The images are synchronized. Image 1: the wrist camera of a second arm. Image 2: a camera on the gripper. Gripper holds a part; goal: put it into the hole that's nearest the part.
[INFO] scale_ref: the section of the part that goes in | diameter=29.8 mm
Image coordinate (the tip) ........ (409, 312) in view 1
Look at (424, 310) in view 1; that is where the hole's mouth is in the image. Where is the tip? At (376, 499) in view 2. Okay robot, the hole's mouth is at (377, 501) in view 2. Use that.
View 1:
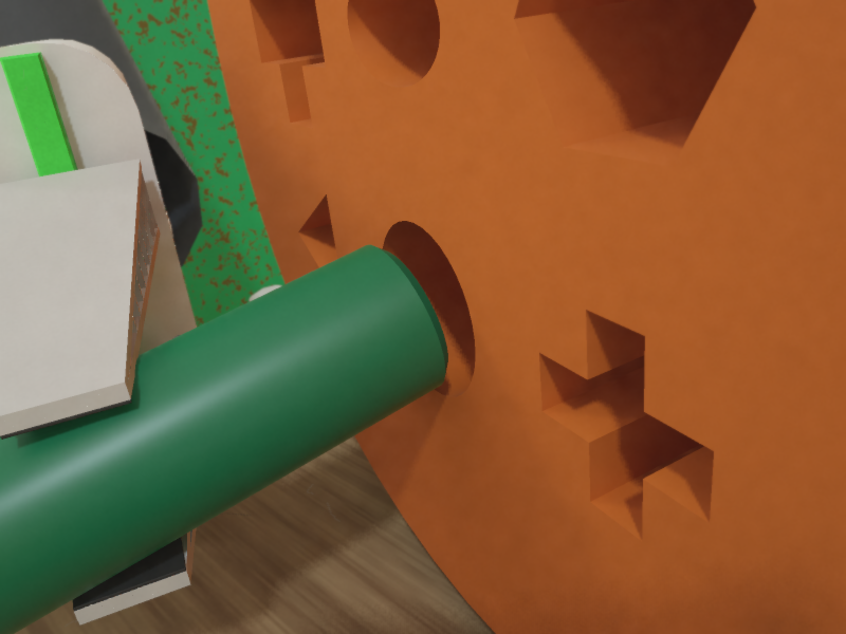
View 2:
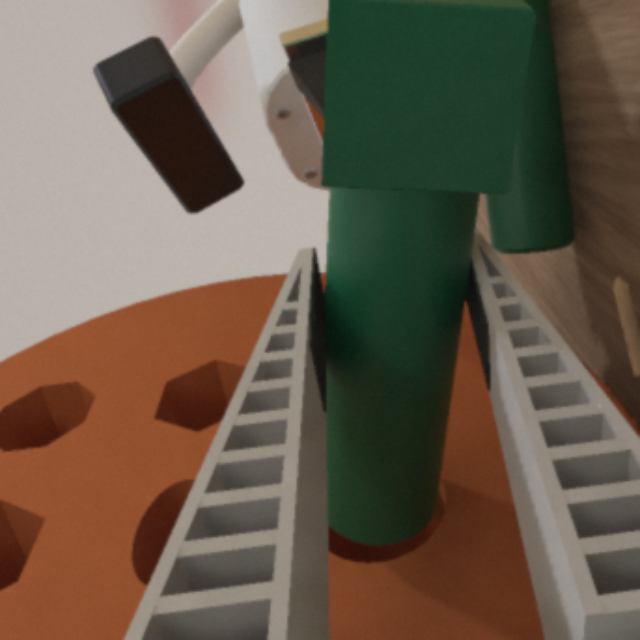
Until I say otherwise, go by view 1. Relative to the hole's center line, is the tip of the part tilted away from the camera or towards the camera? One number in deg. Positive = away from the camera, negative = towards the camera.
-5

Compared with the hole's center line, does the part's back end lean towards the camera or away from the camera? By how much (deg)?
Away, 5 degrees

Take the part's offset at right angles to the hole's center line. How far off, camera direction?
1.3 mm too far from the camera.

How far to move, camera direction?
1.3 mm toward the camera.

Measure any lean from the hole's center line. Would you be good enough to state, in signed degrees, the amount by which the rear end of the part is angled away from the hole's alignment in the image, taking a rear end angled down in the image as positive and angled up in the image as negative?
+9°

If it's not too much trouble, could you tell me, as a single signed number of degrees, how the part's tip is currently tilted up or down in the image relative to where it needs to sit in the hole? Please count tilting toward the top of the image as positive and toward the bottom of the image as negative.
+9°
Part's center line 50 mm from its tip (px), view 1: (156, 446)
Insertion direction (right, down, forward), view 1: [0.86, -0.29, 0.41]
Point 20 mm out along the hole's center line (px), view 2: (367, 441)
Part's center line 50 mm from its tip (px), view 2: (391, 332)
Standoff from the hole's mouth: 2.4 mm
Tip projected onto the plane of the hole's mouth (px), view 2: (377, 506)
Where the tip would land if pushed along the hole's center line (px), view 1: (420, 308)
